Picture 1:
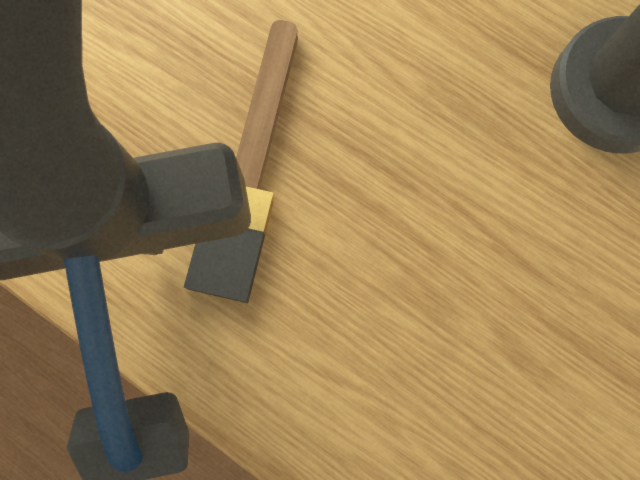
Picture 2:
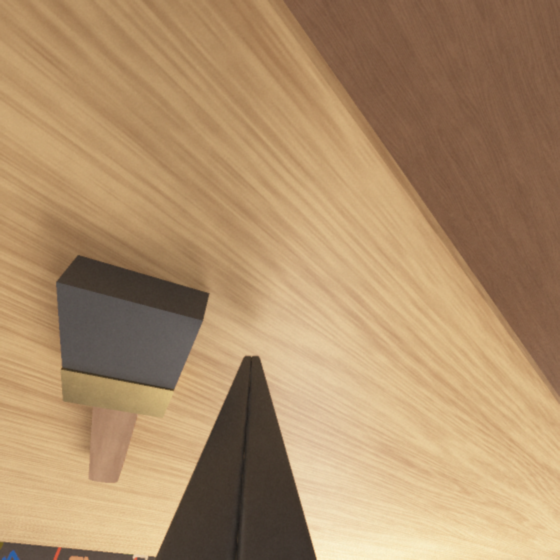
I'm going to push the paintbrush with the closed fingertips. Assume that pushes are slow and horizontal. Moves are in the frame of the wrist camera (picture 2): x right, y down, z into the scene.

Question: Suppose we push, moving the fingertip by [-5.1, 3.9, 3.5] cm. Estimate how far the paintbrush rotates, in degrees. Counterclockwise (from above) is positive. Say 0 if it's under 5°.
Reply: 0

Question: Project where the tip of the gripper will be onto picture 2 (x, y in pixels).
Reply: [153, 419]
